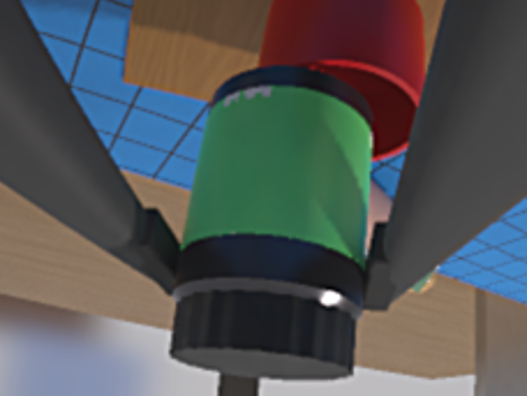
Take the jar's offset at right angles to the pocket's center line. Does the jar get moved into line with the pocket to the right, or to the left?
right
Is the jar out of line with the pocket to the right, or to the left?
left
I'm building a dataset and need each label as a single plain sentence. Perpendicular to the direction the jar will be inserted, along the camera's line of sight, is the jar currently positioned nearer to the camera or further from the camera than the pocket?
It is positioned nearer to the camera.
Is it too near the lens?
Yes
